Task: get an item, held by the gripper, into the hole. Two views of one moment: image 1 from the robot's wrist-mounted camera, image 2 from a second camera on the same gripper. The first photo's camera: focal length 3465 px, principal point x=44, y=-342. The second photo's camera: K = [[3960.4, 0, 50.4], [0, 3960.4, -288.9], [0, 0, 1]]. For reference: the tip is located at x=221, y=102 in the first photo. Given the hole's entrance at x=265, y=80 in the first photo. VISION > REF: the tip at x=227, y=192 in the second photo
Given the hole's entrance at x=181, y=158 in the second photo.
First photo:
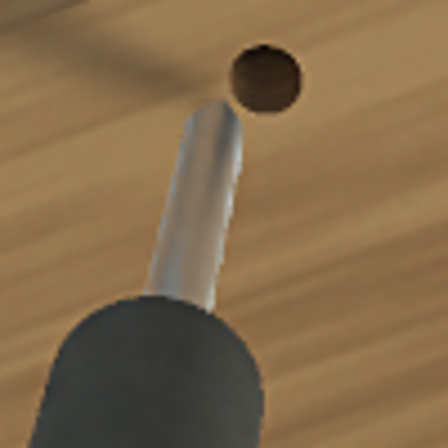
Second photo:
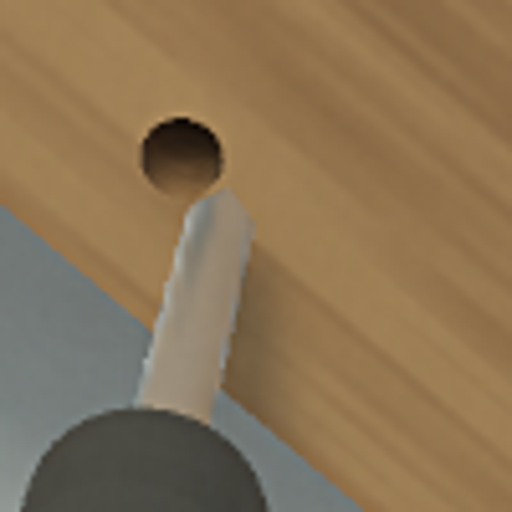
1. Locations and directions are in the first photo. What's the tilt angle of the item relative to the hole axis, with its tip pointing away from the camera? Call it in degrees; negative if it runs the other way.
0
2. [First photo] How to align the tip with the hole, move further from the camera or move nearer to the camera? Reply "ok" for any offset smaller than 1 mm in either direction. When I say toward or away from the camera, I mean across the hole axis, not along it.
nearer
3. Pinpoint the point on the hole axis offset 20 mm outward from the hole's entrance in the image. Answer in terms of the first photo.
x=237, y=226
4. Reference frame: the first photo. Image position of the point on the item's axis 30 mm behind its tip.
x=168, y=338
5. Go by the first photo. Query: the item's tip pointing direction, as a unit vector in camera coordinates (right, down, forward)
[0.13, -0.23, 0.96]
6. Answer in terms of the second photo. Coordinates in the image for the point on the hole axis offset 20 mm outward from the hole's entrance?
x=135, y=320
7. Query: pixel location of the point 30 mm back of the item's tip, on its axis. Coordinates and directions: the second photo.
x=162, y=457
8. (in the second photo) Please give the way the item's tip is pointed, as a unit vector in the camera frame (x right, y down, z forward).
[0.13, -0.23, 0.96]
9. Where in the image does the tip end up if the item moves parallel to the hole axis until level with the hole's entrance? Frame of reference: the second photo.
x=227, y=191
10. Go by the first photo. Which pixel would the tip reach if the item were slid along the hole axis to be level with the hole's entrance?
x=222, y=101
